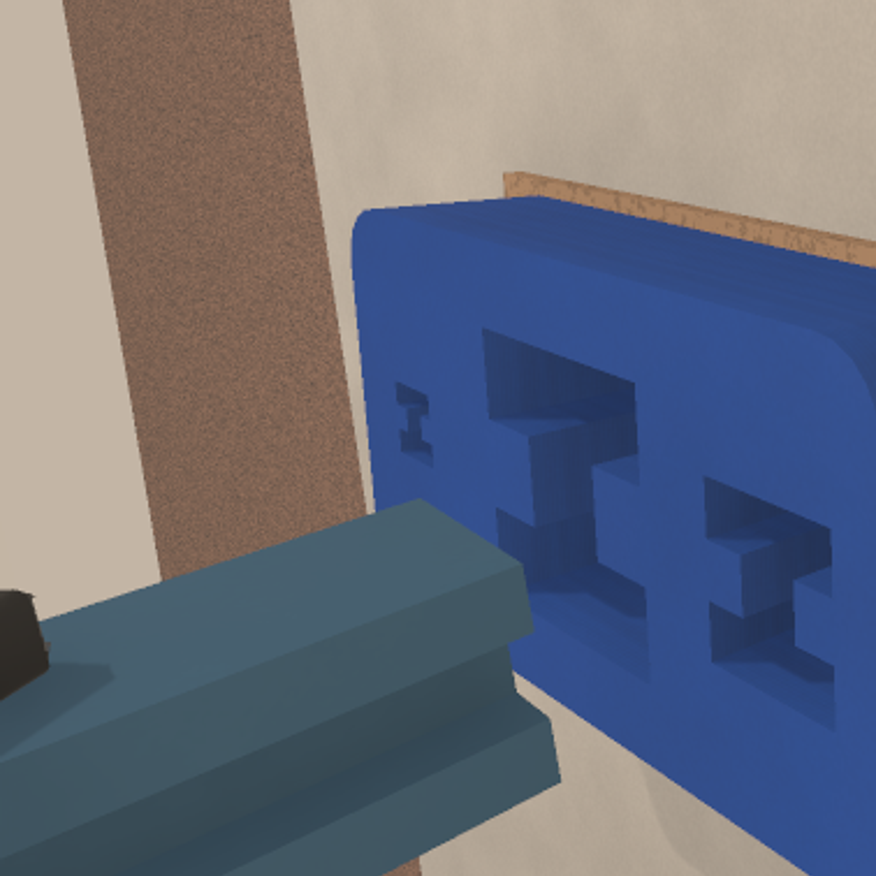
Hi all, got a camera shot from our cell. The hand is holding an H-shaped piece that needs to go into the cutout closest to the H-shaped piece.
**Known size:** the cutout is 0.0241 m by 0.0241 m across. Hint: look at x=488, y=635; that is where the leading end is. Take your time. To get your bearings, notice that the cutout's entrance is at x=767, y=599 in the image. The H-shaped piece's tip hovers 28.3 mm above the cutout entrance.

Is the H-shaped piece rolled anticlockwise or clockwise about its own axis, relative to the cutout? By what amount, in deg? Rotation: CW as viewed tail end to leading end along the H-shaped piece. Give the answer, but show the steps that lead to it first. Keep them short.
Across its leading end, its midline runs from x=468, y=528 to x=508, y=736
Matched to the cutout, that would run from x=468, y=528 to x=508, y=736
So it's rolled about 0°
Final answer: 0°
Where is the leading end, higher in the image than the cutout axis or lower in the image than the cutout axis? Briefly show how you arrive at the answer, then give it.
Leading end at x=488, y=635, cutout at x=767, y=599
Gap along the axis ≈ 28.3 mm
Pushed straight in, it lands at x=743, y=547
Its miss has a component of 57.4 px toward the top of the picture
Scale that way ≈ 8.73 px/mm
Offset = 57.4 / 8.73 = 6.6 mm
Final answer: higher
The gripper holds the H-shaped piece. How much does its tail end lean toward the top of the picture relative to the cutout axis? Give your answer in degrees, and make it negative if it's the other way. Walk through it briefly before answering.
Leading end at x=488, y=635
30 mm back along its center line: x=98, y=797
If it were straight, that would be at x=94, y=771
The difference has a component of 25.7 px toward the bottom of the picture
At about 12.62 px/mm, that's 25.7 / 12.62 = 2.0 mm
Its tail end leans asin(2.0 / 30) = 4° that way, so its leading end points toward the top of the picture
Final answer: -4
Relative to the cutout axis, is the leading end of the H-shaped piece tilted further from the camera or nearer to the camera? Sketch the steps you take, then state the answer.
If it were straight, the H-shaped piece would be seen about 70° from end-on
It's seen about 74° from end-on
Its tail end leans 74 - 70 = 4° further from the camera, so its leading end points nearer to the camera
Final answer: nearer
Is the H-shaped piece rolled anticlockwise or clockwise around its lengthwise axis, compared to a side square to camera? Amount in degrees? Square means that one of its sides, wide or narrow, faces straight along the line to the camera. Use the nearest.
28° clockwise
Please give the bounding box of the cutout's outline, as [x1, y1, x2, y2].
[705, 476, 834, 730]
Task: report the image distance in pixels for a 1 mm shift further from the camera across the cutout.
4.7
